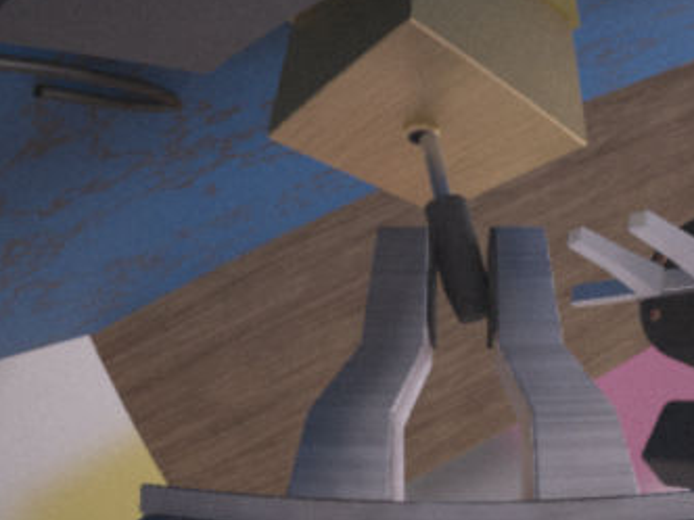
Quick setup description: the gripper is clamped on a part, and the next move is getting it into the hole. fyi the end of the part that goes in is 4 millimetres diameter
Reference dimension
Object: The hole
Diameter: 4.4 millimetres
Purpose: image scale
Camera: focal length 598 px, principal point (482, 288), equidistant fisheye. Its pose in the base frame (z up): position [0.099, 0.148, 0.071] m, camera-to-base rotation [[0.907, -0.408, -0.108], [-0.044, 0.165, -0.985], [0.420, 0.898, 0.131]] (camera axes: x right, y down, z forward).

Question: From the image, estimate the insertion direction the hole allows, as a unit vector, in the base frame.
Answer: [0.33, -0.51, -0.80]
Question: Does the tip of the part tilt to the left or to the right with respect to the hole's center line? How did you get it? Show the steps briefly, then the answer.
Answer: Tip at (428, 136)
30 mm back along its center line: (458, 256)
If it were straight, that would be at (424, 258)
The difference has a component of 34.3 px to the right
At about 4.98 px/mm, that's 34.3 / 4.98 = 6.9 mm
Its back end leans asin(6.9 / 30) = 13° that way, so its tip points to the left
So: Left
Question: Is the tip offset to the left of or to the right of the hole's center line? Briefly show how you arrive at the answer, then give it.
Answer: Tip at (428, 136), hole at (420, 137)
Gap along the axis ≈ 1.4 mm
Pushed straight in, it lands at (428, 131)
Its miss has a component of 7.4 px to the right
Scale that way ≈ 4.43 px/mm
Offset = 7.4 / 4.43 = 1.7 mm
So: Right
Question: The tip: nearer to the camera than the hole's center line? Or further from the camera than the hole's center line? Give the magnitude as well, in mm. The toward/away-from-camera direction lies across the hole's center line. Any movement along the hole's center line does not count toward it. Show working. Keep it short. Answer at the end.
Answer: Tip at (428, 136), hole at (420, 137)
Gap along the axis ≈ 1.4 mm
Pushed straight in, it lands at (428, 131)
Its miss has a component of 6.8 px nearer to the camera
Scale that way ≈ 2.56 px/mm
Offset = 6.8 / 2.56 = 2.7 mm
So: 2.7 mm nearer
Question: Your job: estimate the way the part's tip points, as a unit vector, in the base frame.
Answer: [0.12, -0.46, -0.88]
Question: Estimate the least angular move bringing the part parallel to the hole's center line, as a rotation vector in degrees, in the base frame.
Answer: [-5, -11, 5]
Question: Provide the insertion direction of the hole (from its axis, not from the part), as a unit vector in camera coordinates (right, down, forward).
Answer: [-0.01, -0.93, 0.36]
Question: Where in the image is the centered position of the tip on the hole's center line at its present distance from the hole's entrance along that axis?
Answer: (420, 142)
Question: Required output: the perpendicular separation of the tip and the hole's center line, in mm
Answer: 3.1
